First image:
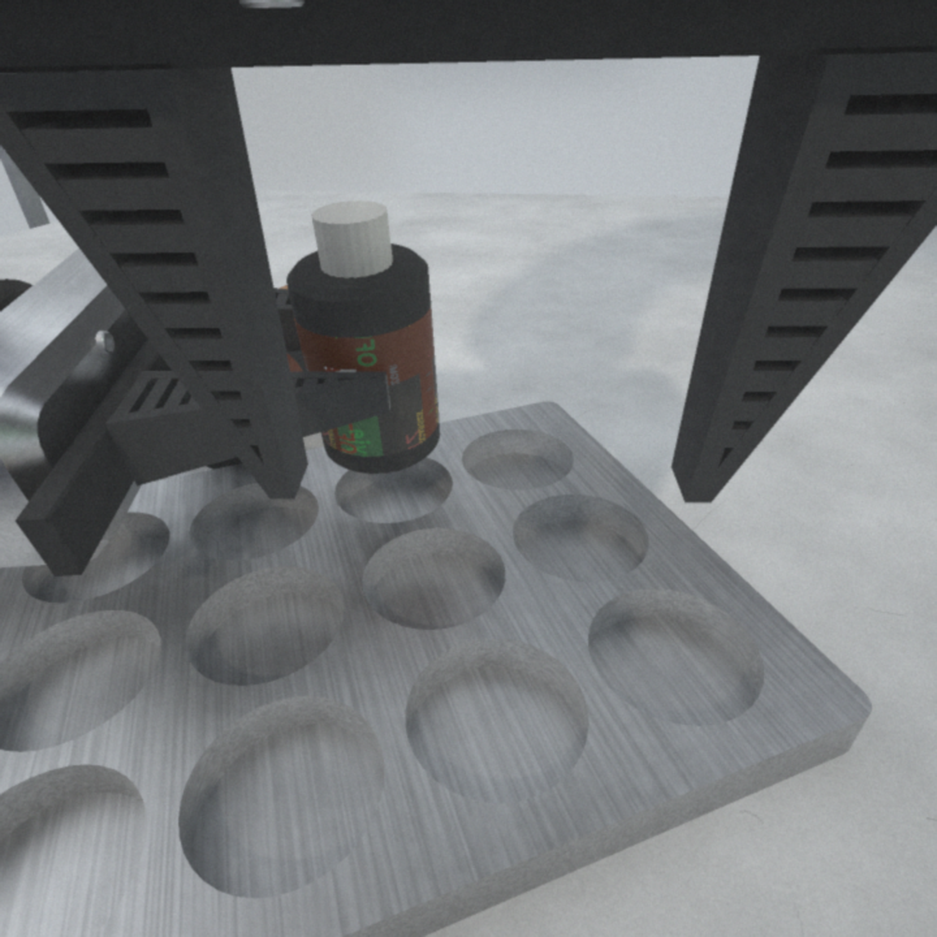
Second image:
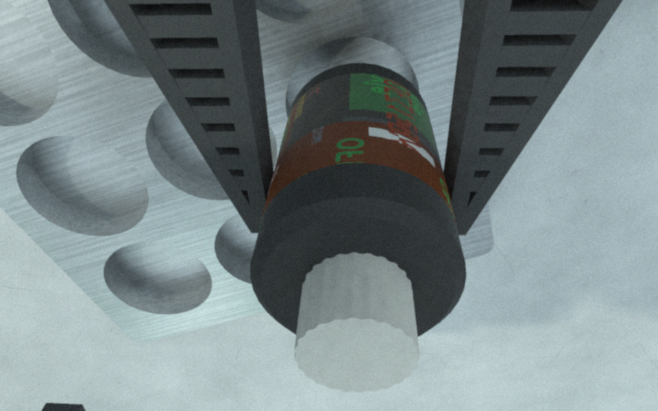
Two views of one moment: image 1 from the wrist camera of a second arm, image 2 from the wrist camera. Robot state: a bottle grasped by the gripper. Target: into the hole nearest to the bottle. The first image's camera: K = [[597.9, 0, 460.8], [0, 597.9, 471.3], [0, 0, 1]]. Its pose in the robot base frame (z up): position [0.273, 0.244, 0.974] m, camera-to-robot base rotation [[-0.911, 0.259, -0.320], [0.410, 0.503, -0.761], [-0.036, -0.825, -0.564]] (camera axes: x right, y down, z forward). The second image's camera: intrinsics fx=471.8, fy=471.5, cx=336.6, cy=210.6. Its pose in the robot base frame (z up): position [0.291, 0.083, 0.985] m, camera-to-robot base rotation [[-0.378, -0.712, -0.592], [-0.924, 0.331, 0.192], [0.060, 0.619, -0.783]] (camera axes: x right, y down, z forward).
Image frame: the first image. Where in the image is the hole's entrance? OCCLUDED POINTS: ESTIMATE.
[394, 485]

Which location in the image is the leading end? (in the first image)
[383, 441]

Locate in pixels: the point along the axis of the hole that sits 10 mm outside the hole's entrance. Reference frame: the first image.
[390, 459]

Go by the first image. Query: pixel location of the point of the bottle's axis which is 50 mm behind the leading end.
[359, 278]

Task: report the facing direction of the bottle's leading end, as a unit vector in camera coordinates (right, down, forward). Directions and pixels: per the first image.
[0.03, 0.77, 0.64]

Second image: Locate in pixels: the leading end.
[358, 128]

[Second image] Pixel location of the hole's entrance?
[352, 104]

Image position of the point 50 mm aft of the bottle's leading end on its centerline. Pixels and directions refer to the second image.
[357, 275]

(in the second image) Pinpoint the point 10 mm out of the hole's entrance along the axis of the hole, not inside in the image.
[356, 121]

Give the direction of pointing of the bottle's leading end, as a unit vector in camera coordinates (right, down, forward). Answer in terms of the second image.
[0.04, -0.62, 0.78]

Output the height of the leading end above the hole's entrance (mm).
16.4 mm

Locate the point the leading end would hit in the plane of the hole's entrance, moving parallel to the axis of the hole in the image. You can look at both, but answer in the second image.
[352, 99]

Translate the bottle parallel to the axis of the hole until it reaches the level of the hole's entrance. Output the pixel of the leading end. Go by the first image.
[388, 486]

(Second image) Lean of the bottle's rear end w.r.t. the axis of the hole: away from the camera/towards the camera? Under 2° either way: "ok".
ok

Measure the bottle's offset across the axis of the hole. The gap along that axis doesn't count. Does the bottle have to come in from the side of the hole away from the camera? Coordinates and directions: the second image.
No

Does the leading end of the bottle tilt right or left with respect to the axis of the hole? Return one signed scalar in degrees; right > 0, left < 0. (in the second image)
6

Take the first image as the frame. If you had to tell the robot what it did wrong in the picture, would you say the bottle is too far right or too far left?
I'd say it's too far left.
